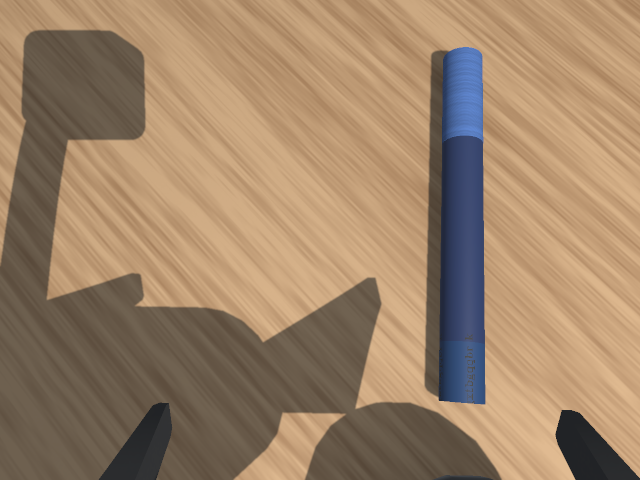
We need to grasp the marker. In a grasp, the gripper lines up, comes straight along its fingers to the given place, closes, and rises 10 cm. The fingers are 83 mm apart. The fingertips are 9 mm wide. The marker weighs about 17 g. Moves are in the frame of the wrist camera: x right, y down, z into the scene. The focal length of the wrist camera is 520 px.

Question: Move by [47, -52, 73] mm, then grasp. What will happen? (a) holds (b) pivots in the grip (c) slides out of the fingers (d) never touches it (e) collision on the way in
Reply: d

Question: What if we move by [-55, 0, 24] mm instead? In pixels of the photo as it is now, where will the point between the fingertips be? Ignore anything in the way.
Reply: [144, 387]

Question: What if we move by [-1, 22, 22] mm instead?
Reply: [351, 476]

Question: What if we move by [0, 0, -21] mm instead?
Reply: [374, 461]

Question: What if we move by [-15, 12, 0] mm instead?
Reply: [292, 474]
